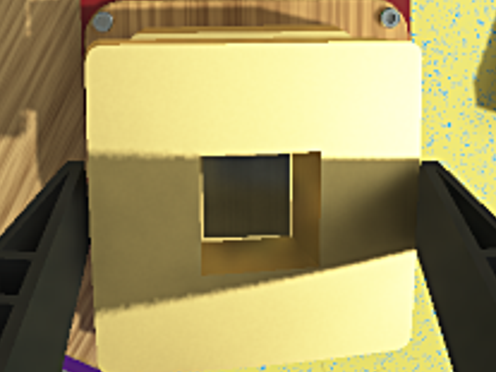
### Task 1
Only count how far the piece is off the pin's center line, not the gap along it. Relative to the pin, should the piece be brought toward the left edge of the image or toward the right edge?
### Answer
It should be brought toward the right edge.

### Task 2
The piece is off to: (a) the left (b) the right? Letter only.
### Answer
a

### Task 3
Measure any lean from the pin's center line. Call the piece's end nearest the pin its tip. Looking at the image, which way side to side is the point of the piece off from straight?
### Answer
Left

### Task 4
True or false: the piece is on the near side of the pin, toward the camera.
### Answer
True

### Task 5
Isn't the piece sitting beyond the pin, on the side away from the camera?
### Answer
No

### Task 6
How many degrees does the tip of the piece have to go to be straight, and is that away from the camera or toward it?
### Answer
2°, toward the camera
